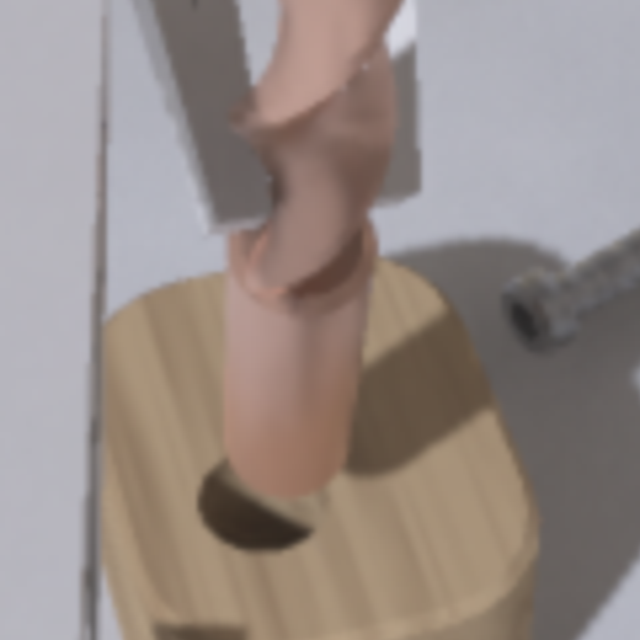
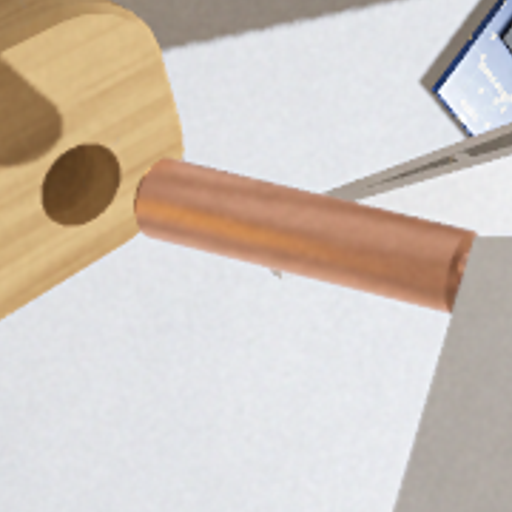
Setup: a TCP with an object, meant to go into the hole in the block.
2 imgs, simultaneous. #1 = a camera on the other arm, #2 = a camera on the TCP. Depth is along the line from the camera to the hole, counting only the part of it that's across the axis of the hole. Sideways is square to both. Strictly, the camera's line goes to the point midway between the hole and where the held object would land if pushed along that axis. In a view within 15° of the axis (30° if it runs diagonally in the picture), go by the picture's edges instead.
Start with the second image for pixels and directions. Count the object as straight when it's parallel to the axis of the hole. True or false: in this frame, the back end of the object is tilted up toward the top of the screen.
True
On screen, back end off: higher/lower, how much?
Higher, 16°
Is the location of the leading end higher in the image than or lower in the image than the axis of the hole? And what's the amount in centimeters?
higher, 0.32 cm
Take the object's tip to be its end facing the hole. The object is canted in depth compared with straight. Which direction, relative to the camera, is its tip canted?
Toward the camera
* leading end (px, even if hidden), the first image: (287, 442)
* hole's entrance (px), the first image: (263, 499)
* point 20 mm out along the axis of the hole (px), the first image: (256, 332)
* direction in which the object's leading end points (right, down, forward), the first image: [-0.04, 0.38, 0.92]
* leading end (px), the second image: (153, 196)
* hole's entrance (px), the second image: (81, 185)
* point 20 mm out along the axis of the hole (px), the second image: (188, 252)
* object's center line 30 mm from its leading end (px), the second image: (393, 255)
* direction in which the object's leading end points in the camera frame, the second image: [-0.95, -0.22, 0.23]
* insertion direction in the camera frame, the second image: [-0.78, -0.39, 0.49]
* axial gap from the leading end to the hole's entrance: 1.02 cm
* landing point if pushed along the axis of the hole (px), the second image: (100, 163)
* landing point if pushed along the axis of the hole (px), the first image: (289, 524)
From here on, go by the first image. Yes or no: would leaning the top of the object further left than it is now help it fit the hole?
yes
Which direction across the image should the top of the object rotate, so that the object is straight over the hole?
Left
